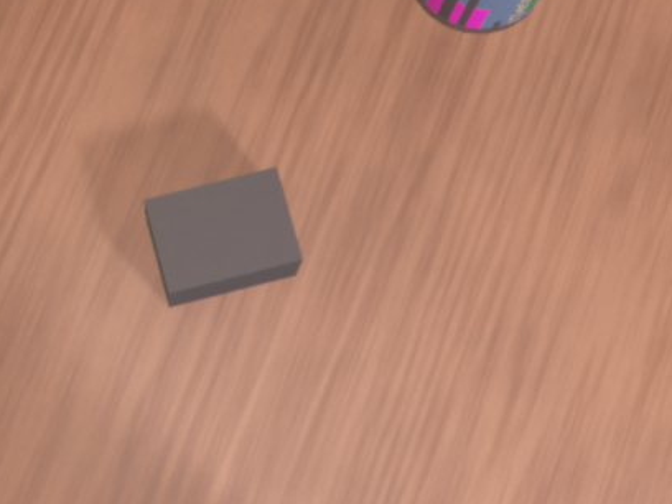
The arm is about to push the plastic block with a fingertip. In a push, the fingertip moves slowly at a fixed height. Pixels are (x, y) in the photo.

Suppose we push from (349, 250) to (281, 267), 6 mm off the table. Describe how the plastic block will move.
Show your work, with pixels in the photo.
In the photo, it goes mostly left.
The center of mass is at (221, 238). Projected to the push's height, it's at (221, 243).
The push's line passes below the center of mass.
Pushing left, below the center of mass, turns it clockwise.
Answer: It slides, and turns clockwise by about 25° (seen from above).
